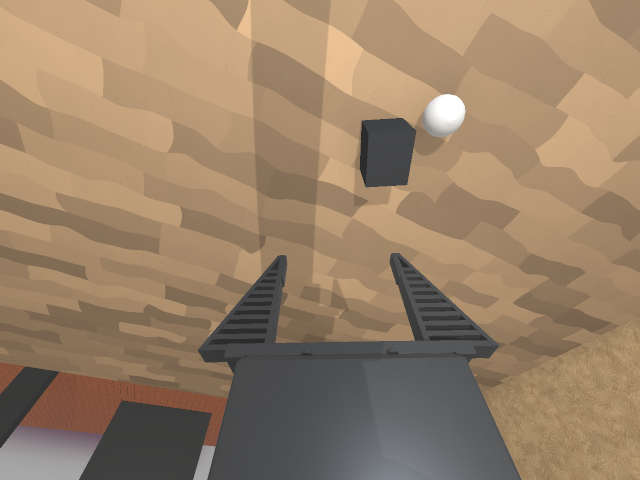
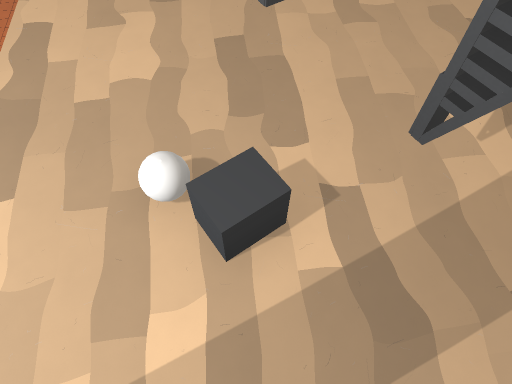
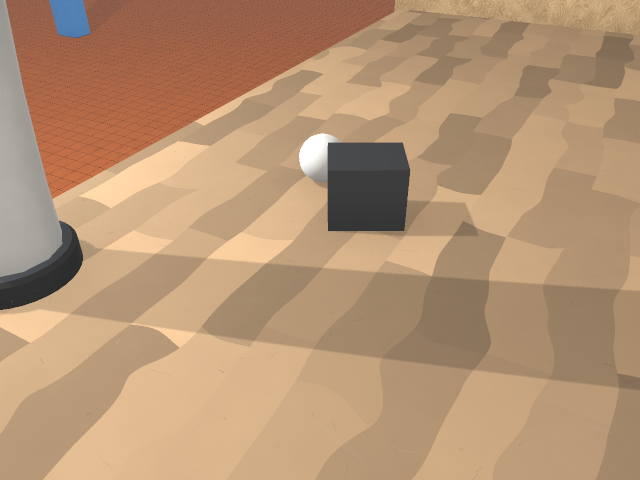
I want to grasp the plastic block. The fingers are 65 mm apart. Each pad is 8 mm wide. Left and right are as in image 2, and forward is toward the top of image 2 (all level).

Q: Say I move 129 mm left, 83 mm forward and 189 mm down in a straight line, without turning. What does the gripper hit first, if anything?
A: Nothing
